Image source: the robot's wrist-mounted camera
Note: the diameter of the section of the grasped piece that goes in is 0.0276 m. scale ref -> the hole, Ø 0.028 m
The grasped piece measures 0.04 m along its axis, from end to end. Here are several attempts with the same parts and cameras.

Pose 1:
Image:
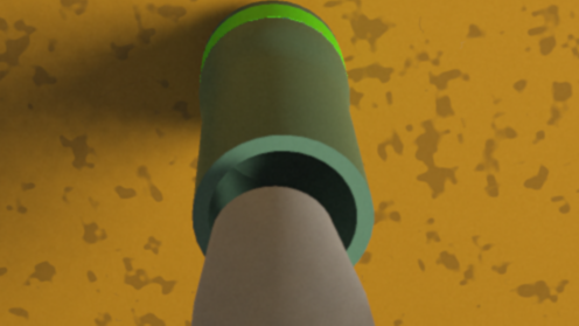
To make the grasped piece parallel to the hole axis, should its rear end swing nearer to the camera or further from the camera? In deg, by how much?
Nearer, 4.6°
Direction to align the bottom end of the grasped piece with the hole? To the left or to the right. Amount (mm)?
Right, 2.0 mm
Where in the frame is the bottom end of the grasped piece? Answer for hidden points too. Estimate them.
[272, 239]
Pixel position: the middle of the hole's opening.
[282, 218]

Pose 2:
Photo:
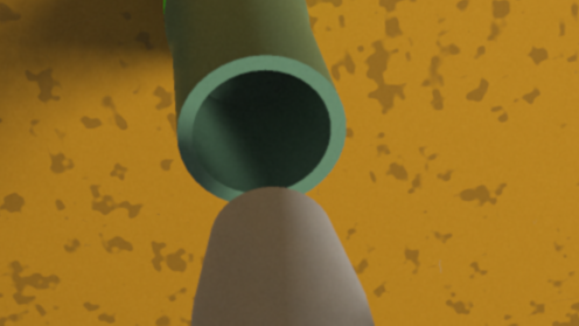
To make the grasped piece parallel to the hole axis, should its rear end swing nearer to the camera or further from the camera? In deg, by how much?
0.0°
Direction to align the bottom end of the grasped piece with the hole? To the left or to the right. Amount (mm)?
Right, 2.4 mm
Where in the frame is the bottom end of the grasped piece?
[271, 239]
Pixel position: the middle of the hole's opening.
[261, 133]

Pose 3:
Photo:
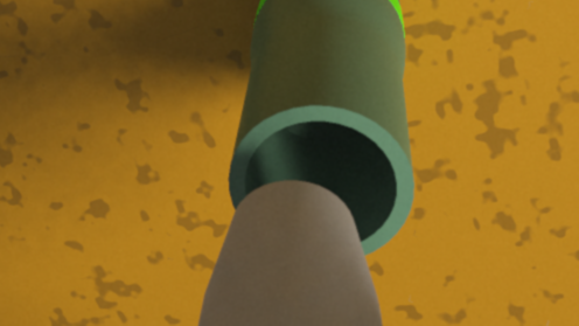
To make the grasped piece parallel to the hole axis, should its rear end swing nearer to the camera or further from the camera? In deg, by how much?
Nearer, 2.3°
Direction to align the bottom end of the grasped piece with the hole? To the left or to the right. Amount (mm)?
Right, 4.2 mm
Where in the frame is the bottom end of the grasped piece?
[292, 231]
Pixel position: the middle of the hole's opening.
[319, 187]

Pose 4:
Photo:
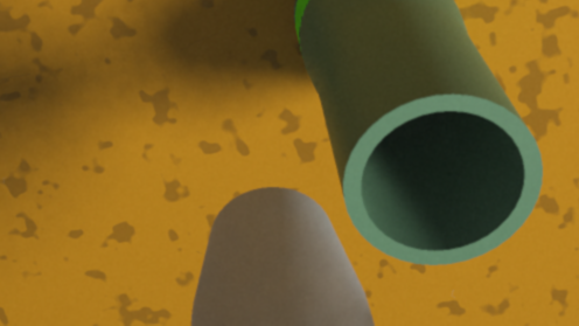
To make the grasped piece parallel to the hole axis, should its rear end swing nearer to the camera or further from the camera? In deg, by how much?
Further, 0.1°
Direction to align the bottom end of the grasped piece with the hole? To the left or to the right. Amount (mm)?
Right, 31.1 mm
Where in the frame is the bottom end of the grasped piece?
[271, 239]
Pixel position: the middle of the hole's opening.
[442, 183]

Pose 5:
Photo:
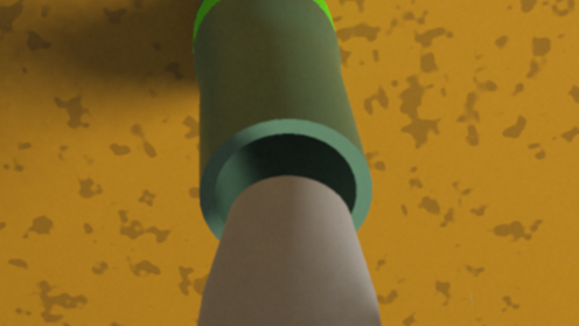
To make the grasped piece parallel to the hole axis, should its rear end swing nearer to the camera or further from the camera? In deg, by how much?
Nearer, 3.2°
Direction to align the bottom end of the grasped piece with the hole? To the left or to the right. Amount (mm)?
Right, 0.1 mm
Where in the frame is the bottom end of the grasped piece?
[289, 226]
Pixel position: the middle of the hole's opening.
[285, 194]

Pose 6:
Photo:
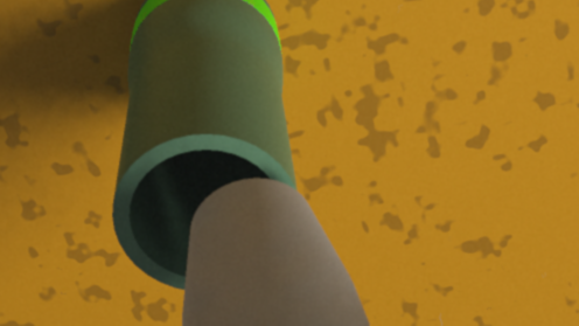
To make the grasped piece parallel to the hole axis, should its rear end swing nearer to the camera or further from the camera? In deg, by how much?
Nearer, 4.1°
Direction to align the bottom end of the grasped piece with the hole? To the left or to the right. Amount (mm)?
Left, 8.1 mm
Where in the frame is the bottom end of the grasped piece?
[252, 229]
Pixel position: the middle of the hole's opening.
[206, 216]

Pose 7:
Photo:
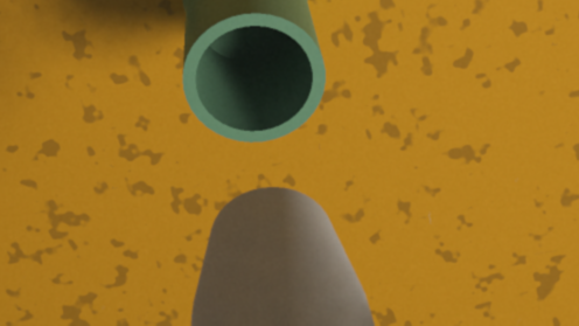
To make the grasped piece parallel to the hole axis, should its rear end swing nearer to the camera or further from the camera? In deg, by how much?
0.0°
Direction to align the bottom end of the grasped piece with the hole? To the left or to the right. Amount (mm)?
0.0 mm
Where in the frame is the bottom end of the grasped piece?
[271, 239]
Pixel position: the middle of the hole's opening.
[254, 79]

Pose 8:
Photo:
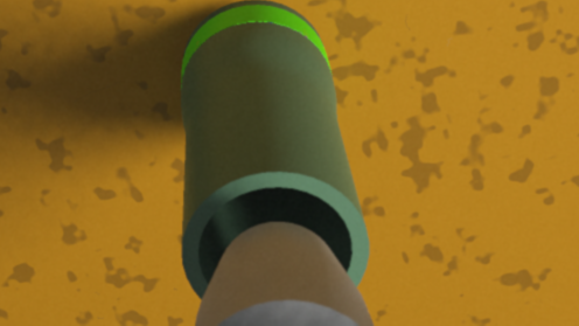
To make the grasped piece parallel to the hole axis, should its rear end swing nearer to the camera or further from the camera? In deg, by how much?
Further, 14.6°
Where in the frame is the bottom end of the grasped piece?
[278, 280]
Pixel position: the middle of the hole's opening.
[275, 253]
